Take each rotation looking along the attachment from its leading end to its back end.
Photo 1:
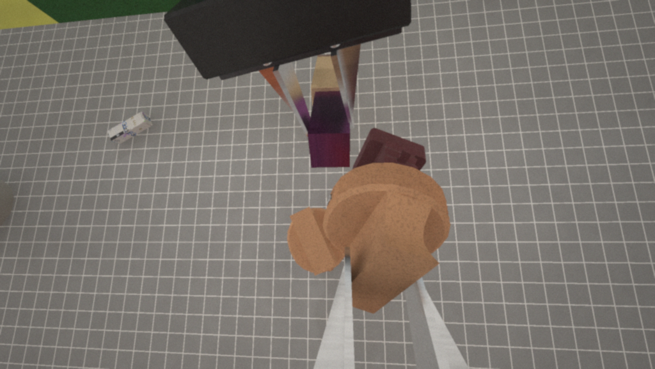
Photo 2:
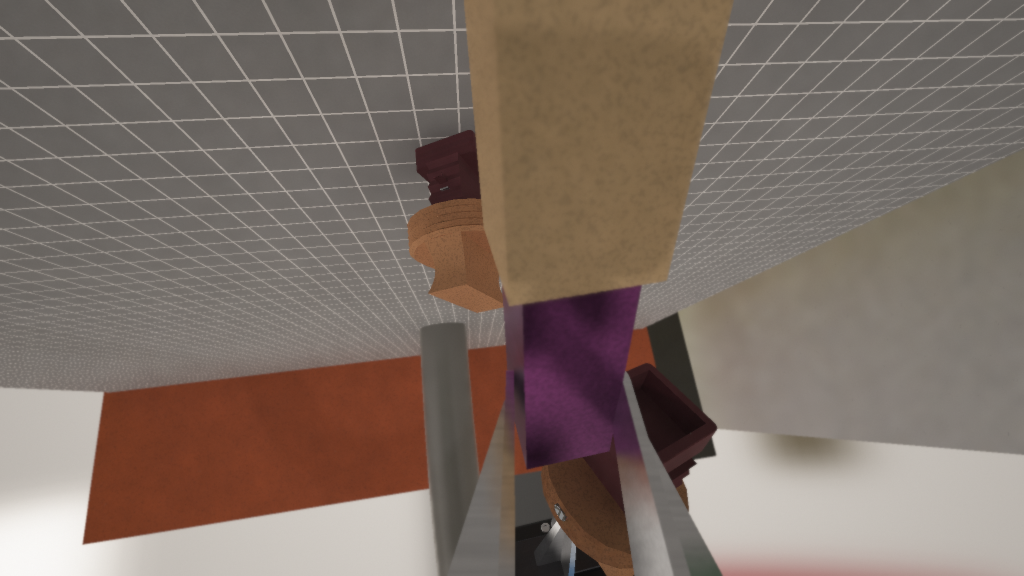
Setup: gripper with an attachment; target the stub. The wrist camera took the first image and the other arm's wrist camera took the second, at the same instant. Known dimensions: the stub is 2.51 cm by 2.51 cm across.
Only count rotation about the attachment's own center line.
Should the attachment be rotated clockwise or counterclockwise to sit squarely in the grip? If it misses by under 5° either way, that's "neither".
clockwise
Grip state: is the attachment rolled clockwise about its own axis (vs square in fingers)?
no
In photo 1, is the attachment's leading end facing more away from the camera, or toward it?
away
